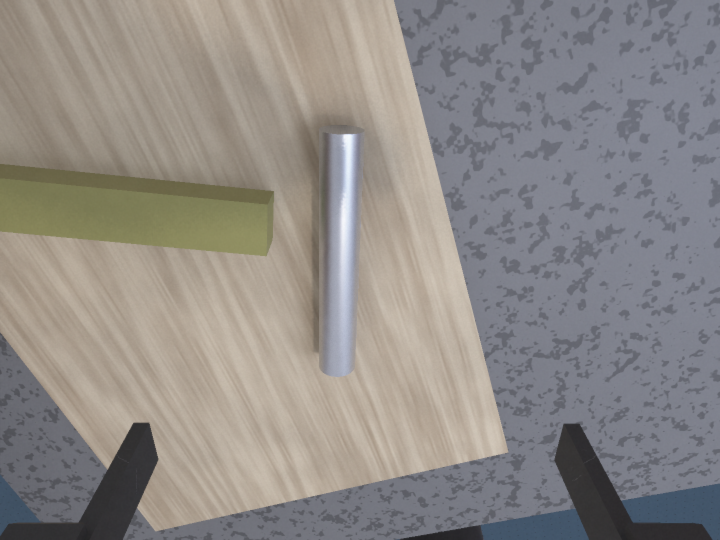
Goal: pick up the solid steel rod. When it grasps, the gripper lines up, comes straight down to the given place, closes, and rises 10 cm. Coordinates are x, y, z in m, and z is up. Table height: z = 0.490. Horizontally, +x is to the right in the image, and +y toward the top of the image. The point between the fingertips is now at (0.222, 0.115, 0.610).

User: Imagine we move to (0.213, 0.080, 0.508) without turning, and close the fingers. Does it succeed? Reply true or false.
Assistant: false

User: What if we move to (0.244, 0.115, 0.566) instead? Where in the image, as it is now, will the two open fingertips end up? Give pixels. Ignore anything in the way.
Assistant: (275, 332) and (577, 333)

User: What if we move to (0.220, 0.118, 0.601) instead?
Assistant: (161, 401) and (542, 402)

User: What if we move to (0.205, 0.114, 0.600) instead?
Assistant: (107, 411) and (478, 411)

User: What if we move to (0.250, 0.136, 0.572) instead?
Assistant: (289, 283) and (622, 284)

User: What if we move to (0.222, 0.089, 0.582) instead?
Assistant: (203, 429) and (510, 429)
